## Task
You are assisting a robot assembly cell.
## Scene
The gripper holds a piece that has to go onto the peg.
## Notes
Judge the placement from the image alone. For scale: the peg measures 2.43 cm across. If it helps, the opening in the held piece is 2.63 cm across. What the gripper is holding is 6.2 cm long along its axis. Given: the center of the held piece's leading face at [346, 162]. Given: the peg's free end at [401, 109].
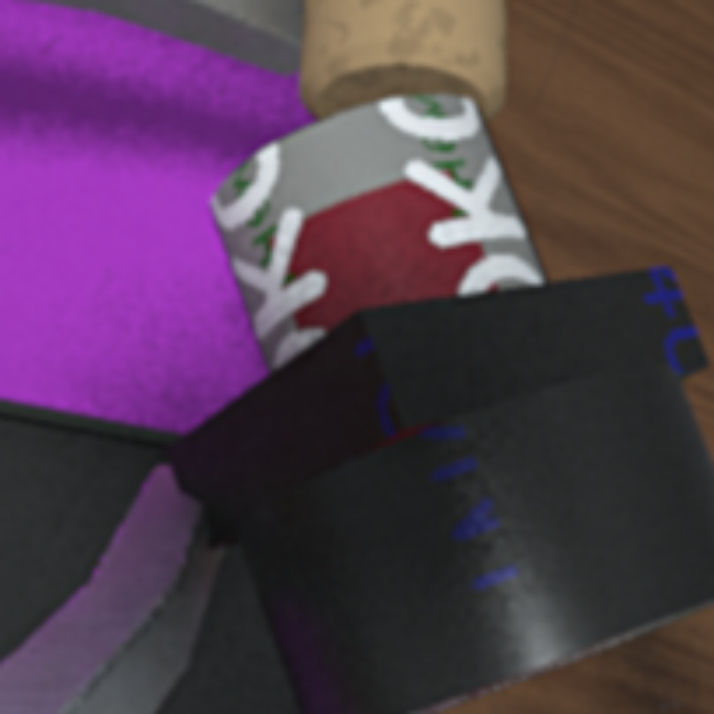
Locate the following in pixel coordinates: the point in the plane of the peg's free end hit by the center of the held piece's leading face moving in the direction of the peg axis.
[348, 105]
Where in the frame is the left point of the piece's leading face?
[210, 208]
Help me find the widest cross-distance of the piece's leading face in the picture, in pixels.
288 px
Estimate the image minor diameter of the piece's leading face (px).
92 px
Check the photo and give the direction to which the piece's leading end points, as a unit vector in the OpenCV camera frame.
[-0.35, -0.92, 0.16]
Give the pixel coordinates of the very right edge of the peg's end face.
[487, 112]
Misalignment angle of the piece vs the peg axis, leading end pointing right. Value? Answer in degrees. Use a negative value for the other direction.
-21.3
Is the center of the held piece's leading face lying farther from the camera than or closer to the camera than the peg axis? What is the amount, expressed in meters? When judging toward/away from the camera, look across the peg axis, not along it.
closer, 0.0007 m
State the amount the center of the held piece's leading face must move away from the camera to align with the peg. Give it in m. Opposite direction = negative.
+0.0007
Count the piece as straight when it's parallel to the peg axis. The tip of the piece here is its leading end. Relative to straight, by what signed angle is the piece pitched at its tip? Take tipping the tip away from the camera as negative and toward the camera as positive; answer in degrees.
+9.1°
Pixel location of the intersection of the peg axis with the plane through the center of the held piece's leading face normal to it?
[400, 166]
